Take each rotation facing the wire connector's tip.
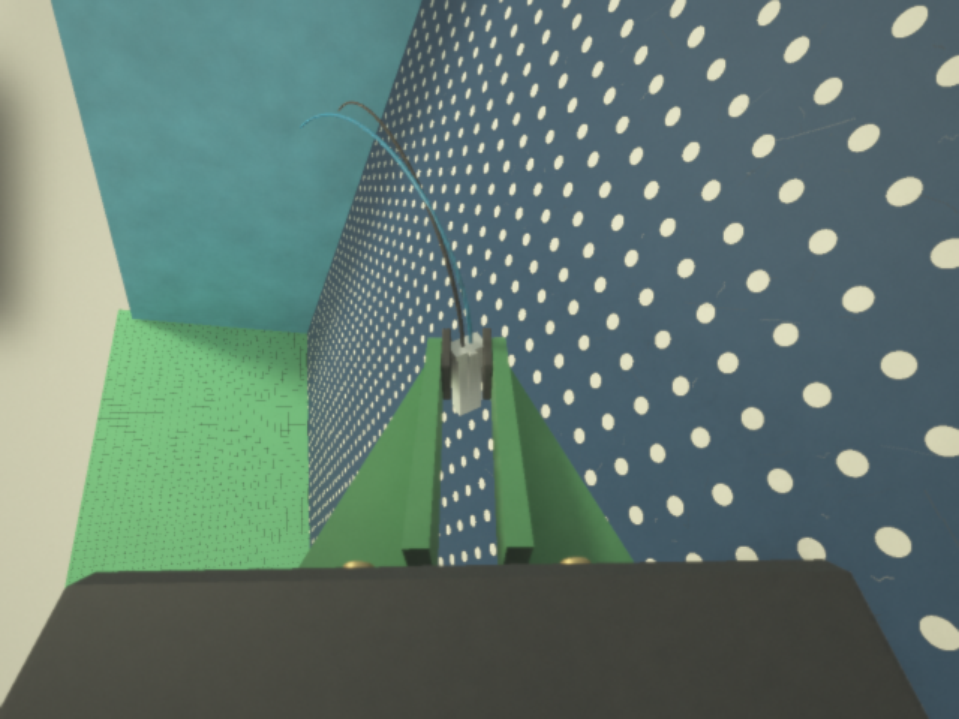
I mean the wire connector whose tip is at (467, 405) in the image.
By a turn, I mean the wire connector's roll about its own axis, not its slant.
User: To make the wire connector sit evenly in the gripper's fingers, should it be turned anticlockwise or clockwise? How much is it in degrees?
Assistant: 29 degrees anticlockwise
